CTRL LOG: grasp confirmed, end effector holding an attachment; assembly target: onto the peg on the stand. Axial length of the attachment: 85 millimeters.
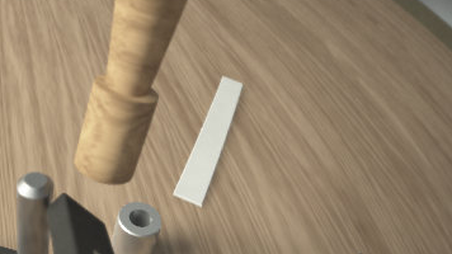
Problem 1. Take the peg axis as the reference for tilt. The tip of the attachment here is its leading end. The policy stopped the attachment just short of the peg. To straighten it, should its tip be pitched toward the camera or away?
Its tip should be pitched away from the camera.

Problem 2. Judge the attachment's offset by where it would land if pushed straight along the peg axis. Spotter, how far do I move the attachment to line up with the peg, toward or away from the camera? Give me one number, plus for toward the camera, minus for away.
+5.3 mm

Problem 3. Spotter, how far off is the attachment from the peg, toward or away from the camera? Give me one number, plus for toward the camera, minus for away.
-5.3 mm

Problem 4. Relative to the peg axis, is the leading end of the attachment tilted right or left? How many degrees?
7° left
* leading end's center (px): (103, 167)
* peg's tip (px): (35, 179)
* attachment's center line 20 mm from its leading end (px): (123, 101)
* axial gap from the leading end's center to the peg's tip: 2.1 mm
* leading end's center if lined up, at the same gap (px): (35, 174)
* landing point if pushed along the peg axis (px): (102, 173)
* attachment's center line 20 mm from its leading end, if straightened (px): (113, 108)
